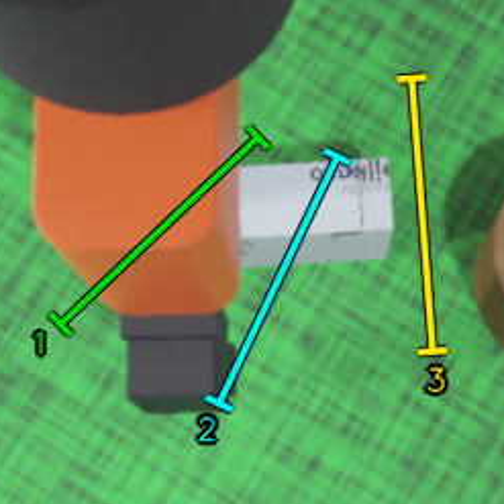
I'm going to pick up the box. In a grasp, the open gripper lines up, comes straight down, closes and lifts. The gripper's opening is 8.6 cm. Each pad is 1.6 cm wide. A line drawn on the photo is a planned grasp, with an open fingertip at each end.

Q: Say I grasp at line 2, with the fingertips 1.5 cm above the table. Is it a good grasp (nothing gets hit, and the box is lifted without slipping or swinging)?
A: Yes
